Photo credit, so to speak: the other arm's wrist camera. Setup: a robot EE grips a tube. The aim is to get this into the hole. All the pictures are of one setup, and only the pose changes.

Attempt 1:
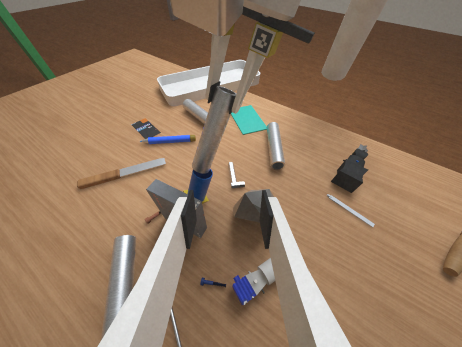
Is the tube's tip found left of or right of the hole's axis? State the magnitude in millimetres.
Left, 4 mm
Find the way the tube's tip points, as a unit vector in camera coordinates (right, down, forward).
[-0.36, 0.77, 0.52]

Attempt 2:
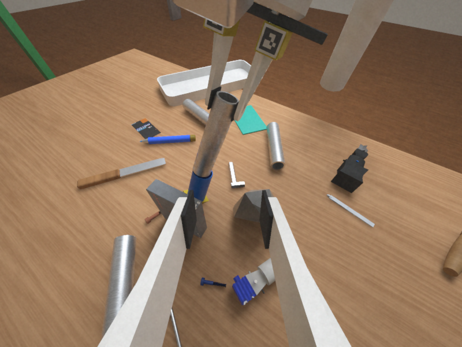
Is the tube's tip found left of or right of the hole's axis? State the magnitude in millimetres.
Left, 2 mm
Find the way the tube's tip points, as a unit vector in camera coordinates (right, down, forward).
[-0.35, 0.66, 0.67]

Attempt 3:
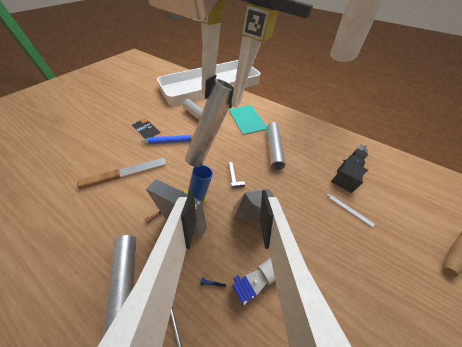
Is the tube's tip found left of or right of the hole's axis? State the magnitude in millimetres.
Left, 14 mm
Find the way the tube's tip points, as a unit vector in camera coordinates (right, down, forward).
[-0.43, 0.70, 0.57]

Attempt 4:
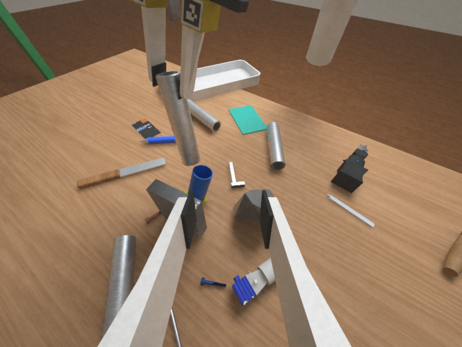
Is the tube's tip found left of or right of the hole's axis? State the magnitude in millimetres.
Left, 17 mm
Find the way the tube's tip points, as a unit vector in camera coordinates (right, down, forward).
[0.08, 0.77, 0.63]

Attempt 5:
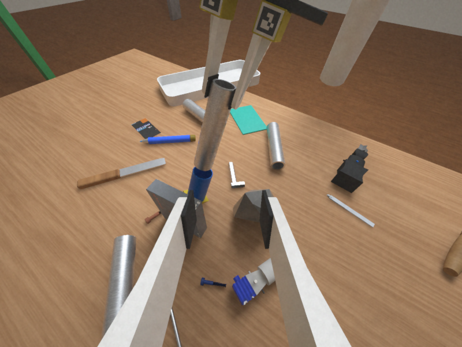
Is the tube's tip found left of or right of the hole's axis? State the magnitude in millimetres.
Left, 2 mm
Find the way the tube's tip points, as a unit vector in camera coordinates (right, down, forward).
[-0.30, 0.69, 0.66]

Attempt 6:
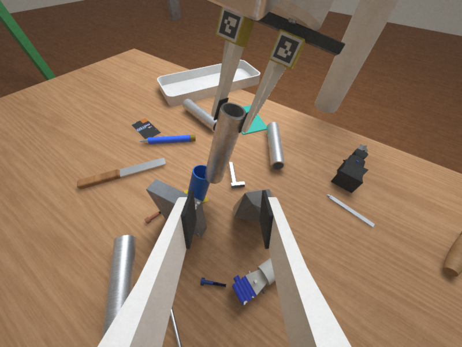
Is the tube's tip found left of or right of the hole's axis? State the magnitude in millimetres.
Right, 14 mm
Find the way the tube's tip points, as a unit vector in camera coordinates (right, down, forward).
[-0.25, 0.58, 0.77]
